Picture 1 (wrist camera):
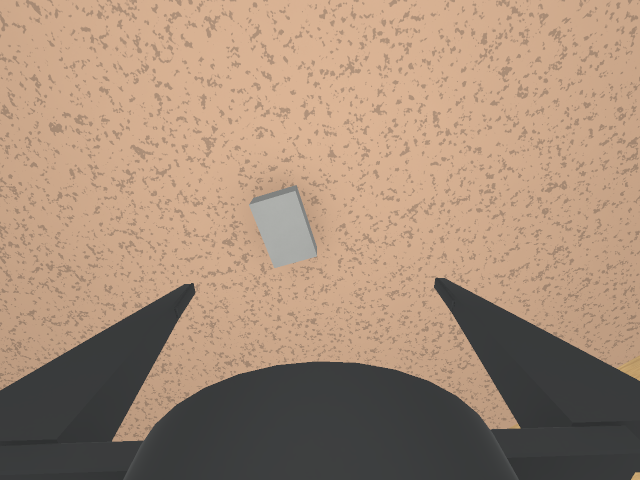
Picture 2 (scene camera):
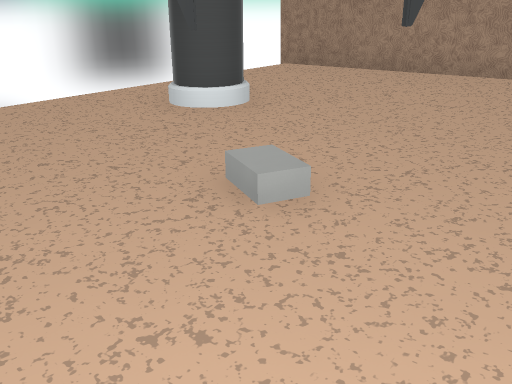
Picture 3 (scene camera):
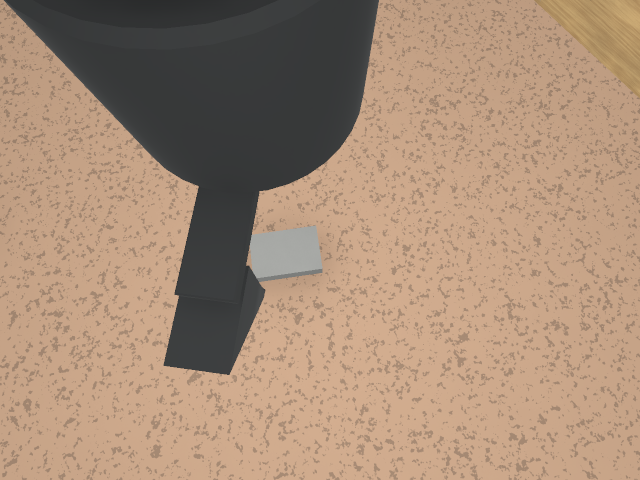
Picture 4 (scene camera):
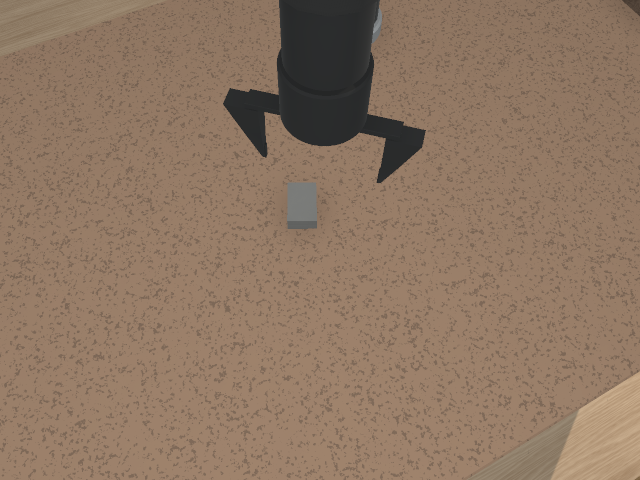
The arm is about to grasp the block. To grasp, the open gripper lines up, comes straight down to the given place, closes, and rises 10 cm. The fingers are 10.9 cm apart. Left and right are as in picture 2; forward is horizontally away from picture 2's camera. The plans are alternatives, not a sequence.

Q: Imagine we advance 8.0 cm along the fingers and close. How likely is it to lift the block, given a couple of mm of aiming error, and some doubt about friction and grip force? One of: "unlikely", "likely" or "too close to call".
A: likely

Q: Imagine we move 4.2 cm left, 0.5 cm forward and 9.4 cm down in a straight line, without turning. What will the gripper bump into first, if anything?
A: The table

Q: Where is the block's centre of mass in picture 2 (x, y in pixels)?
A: (265, 172)
